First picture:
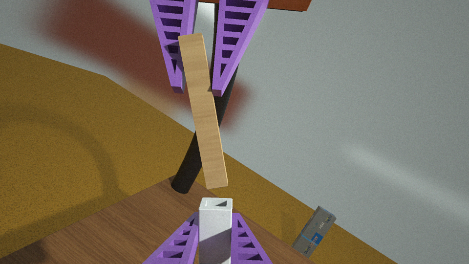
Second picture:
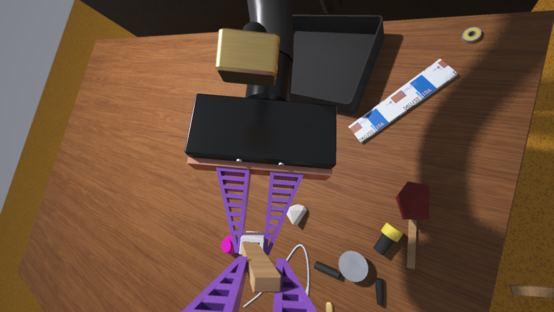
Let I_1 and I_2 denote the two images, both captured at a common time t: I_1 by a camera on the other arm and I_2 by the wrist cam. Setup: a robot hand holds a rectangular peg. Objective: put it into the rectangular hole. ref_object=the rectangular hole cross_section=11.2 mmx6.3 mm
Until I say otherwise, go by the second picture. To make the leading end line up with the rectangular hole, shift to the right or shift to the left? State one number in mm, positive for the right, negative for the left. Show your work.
Leading end at x=249, y=246, rectangular hole at x=251, y=246
Gap along the axis ≈ 10.8 mm
Pushed straight in, it lands at x=250, y=243
Its miss has a component of 0.9 px to the left
Scale that way ≈ 1.37 px/mm
Offset = 0.9 / 1.37 = 0.7 mm
Final answer: 0.7

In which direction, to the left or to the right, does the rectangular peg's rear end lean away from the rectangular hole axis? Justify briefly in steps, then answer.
Leading end at x=249, y=246
50 mm back along its center line: x=259, y=267
If it were straight, that would be at x=239, y=265
The difference has a component of 19.2 px to the right
At about 2.08 px/mm, that's 19.2 / 2.08 = 9.2 mm
Its rear end leans asin(9.2 / 50) = 11° that way, so its leading end points to the left
Final answer: Right

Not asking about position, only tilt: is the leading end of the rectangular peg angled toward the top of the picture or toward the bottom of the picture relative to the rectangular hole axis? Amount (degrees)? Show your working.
Leading end at x=249, y=246
50 mm back along its center line: x=259, y=267
If it were straight, that would be at x=239, y=265
The difference has a component of 2.5 px toward the bottom of the picture
At about 2.23 px/mm, that's 2.5 / 2.23 = 1.1 mm
Its rear end leans asin(1.1 / 50) = 1° that way, so its leading end points toward the top of the picture
Final answer: Up, 1°

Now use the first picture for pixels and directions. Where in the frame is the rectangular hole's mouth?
x=216, y=203

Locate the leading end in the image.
x=217, y=185

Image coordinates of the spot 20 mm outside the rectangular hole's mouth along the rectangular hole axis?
x=216, y=167

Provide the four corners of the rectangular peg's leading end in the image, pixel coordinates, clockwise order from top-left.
x=208, y=185, x=227, y=182, x=227, y=186, x=207, y=189

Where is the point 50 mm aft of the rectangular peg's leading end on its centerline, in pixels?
x=200, y=88

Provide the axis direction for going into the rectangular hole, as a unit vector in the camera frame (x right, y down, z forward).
[-0.03, 0.98, 0.17]

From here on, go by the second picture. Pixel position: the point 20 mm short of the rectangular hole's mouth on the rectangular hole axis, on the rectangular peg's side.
x=249, y=252

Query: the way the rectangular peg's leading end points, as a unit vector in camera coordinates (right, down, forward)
[-0.21, 0.17, 0.96]

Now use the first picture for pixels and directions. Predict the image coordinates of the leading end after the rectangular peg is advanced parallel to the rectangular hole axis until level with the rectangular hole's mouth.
x=217, y=205
